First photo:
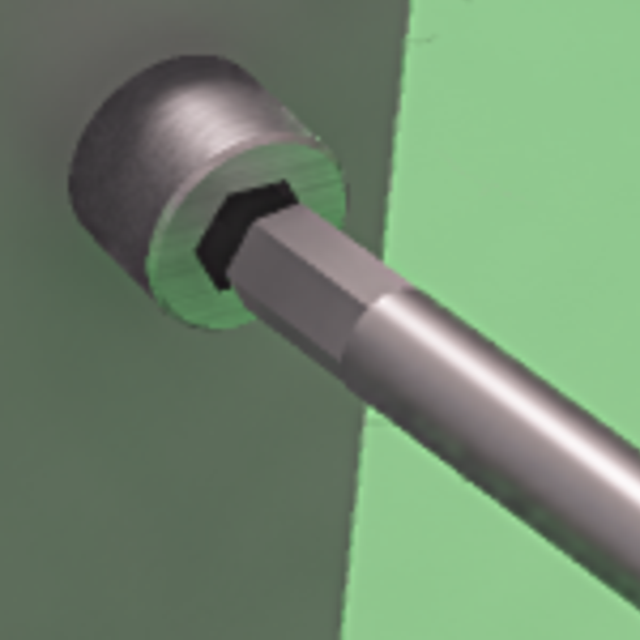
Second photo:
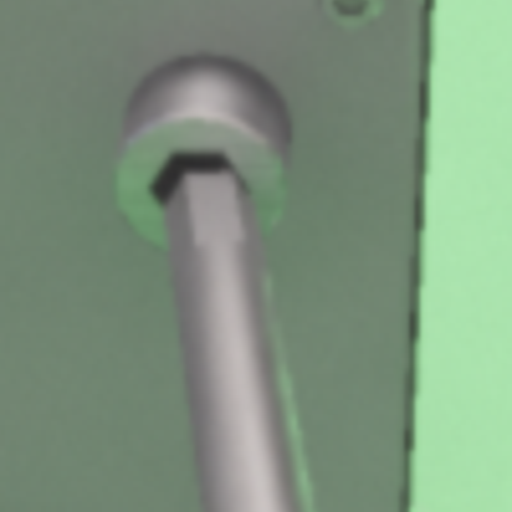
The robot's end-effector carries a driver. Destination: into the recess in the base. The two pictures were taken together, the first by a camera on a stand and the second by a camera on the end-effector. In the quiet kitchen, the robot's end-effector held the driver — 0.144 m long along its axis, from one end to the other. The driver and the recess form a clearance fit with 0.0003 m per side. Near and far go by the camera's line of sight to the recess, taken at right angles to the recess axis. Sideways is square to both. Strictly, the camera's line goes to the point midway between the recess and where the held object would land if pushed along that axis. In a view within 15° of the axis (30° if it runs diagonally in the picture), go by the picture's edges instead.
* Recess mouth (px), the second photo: [199, 189]
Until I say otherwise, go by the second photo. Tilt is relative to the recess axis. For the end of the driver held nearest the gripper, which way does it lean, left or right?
right
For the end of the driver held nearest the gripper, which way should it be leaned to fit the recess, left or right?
left
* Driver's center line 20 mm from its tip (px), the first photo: [514, 436]
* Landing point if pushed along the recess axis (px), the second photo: [209, 200]
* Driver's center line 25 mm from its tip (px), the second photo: [240, 407]
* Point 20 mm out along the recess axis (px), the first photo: [451, 432]
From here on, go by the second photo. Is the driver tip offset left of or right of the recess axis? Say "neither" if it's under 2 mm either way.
neither
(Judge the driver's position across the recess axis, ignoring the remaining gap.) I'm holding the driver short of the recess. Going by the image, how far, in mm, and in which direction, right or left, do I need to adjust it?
0.9 mm, left
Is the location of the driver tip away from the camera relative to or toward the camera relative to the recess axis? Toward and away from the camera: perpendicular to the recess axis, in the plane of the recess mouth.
Away
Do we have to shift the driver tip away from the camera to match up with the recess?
No
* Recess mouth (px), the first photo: [252, 235]
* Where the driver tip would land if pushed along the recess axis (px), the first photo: [262, 246]
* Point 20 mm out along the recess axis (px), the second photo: [176, 343]
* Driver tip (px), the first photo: [268, 252]
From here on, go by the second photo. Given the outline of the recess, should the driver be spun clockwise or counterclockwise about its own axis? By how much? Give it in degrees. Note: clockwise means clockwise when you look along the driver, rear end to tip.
Clockwise, 0.6 degrees
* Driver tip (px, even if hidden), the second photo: [208, 204]
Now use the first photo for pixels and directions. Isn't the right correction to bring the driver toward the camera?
Yes
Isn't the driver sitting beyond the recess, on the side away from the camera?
Yes
